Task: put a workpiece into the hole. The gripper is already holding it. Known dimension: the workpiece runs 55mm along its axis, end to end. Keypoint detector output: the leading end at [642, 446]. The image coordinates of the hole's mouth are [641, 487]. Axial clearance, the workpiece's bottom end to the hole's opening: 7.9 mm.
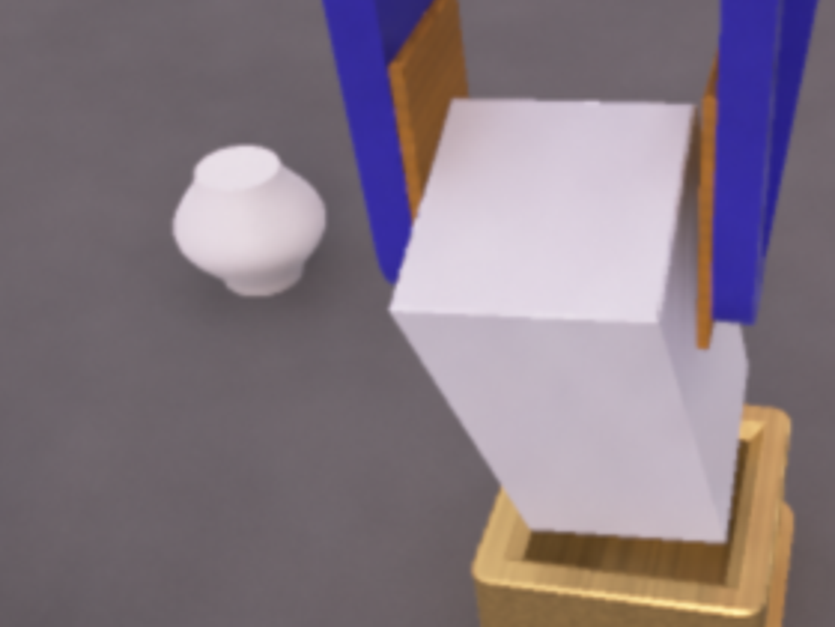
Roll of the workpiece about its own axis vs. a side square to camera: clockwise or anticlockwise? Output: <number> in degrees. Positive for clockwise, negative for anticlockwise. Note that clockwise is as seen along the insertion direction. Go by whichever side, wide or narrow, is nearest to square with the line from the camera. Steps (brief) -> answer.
Across its leading end, its midline runs from [549, 441] to [737, 452]
Square to the camera, that would run from [551, 482] to [731, 411]
So it's rolled about 28° clockwise
So: 28
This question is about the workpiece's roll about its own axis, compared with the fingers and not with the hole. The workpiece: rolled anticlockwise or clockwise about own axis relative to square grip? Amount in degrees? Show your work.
Across its leading end, its midline runs from [549, 441] to [737, 452]
Square in the fingers, that would run from [549, 439] to [737, 453]
So it's rolled about 1° anticlockwise
So: Anticlockwise, 1°
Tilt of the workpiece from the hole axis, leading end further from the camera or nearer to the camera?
Further
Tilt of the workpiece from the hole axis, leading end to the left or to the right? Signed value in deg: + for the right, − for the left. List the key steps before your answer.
Leading end at [642, 446]
50 mm back along its center line: [559, 232]
If it were straight, that would be at [639, 125]
The difference has a component of 77.9 px to the left
At about 9.53 px/mm, that's 77.9 / 9.53 = 8.2 mm
Its top leans asin(8.2 / 50) = 9° that way, so its leading end points to the right
So: 9
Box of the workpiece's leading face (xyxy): [530, 358, 748, 543]
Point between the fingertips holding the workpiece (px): [584, 285]
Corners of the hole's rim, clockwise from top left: [567, 408], [750, 430], [726, 575], [520, 550]
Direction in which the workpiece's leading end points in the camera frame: [0.09, 0.49, 0.86]
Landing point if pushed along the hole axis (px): [642, 486]
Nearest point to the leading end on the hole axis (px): [641, 447]
